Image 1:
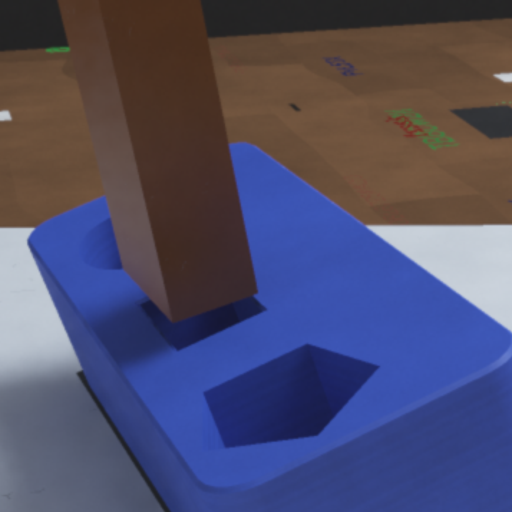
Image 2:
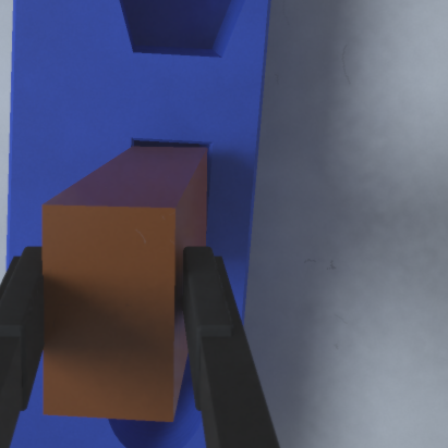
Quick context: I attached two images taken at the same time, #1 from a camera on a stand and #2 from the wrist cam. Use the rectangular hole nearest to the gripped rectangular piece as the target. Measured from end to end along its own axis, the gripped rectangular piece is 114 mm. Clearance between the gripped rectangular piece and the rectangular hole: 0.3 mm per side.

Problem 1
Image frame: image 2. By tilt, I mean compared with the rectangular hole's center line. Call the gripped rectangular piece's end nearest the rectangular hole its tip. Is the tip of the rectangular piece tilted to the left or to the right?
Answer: The tip is tilted to the right.

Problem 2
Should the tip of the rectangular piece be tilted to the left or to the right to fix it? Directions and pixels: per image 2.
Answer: The tip should be tilted to the left.

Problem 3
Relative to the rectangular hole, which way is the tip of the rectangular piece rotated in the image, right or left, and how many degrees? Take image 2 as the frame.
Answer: Right, 7 degrees

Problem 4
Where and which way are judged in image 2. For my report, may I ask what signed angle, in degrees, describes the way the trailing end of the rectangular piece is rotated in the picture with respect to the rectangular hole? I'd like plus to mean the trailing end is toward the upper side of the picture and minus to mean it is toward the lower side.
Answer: +5°

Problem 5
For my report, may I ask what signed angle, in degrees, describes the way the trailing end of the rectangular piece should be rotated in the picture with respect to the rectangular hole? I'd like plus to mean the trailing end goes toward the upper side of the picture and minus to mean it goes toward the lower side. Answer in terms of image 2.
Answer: -5°

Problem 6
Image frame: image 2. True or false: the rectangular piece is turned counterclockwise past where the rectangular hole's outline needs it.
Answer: True
